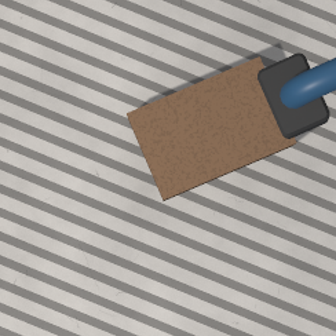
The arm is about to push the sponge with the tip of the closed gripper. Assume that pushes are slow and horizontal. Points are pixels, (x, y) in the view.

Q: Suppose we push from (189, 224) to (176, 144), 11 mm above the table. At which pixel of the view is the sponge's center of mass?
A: (210, 130)

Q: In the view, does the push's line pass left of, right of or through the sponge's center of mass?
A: Left of it

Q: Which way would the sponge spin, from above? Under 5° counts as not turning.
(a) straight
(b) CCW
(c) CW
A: c
